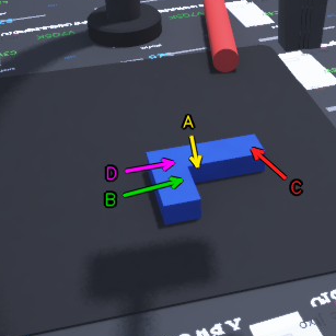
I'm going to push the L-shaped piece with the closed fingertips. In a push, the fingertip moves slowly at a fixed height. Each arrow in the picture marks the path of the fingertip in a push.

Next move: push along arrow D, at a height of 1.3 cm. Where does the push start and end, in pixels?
From (126, 170) to (172, 163)

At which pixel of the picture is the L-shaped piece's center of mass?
(197, 171)

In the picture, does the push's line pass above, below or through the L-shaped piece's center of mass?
Above it

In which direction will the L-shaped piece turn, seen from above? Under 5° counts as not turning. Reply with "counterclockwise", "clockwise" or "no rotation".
clockwise
